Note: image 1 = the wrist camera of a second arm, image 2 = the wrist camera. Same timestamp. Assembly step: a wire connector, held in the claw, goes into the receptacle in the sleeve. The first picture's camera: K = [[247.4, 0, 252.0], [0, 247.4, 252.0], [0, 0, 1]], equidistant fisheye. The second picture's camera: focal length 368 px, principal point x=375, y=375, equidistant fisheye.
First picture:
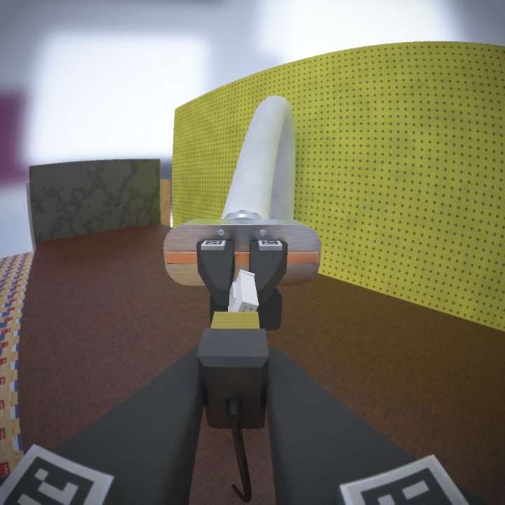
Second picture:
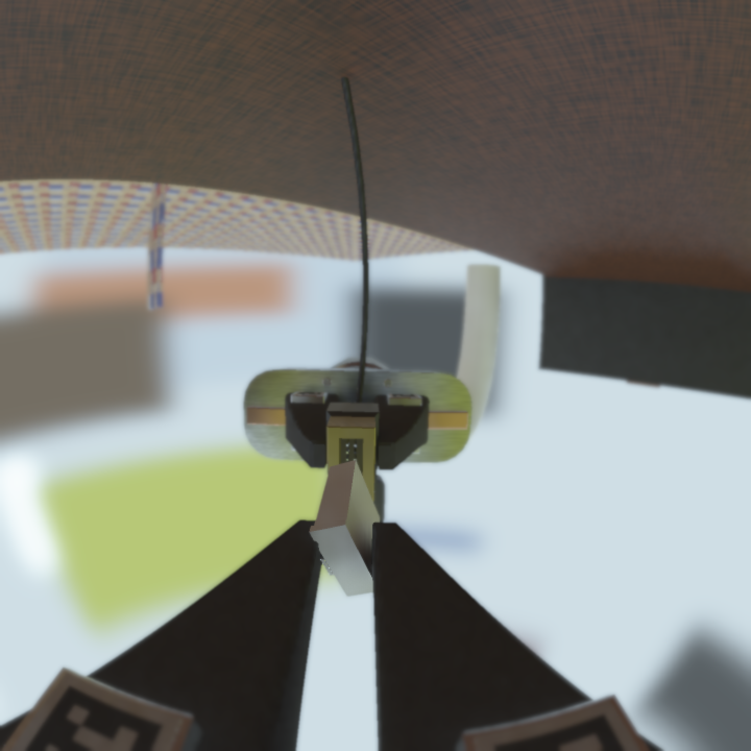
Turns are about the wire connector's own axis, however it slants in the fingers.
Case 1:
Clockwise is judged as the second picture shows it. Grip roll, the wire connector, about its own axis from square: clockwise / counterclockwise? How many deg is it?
Counterclockwise, 20°
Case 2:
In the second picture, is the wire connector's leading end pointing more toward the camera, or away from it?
Away
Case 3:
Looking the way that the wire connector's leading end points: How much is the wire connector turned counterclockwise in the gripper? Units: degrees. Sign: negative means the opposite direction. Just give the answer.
20
